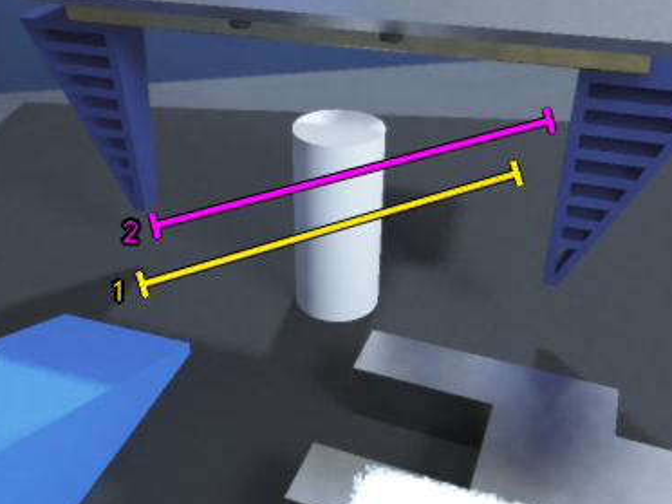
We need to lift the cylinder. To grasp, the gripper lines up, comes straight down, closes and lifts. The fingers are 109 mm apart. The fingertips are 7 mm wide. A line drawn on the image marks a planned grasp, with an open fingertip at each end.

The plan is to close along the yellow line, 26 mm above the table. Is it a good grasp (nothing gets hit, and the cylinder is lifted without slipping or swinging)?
Yes
